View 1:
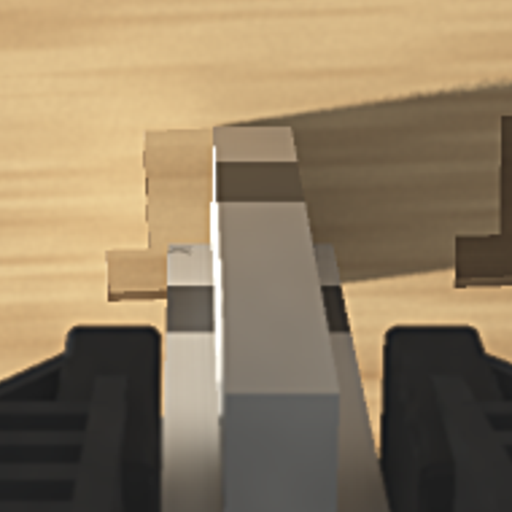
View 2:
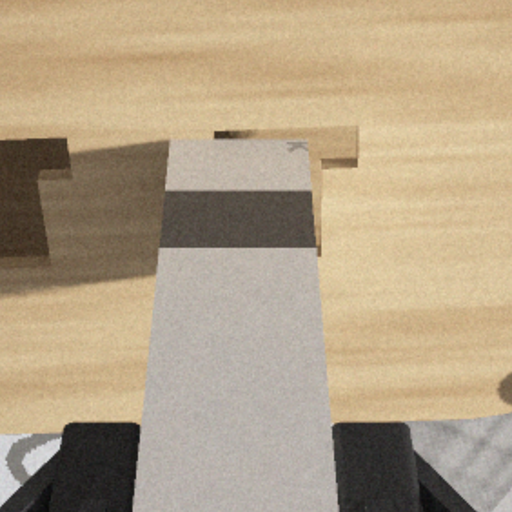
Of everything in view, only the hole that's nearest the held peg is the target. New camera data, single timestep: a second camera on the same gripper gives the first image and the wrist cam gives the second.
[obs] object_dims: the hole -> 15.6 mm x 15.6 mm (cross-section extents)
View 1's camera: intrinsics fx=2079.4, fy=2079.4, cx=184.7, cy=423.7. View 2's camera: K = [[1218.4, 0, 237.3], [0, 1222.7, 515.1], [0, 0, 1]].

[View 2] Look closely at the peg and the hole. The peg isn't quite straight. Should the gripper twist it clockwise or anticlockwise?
anticlockwise

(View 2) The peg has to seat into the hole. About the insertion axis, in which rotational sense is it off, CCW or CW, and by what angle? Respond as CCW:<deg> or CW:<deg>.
CW:2

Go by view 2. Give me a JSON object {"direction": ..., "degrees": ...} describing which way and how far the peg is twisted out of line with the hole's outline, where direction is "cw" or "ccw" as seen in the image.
{"direction": "cw", "degrees": 2}

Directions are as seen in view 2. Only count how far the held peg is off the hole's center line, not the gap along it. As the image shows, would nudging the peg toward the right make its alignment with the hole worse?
No

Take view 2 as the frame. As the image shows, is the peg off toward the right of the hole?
No

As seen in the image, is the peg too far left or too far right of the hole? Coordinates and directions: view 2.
Too far left
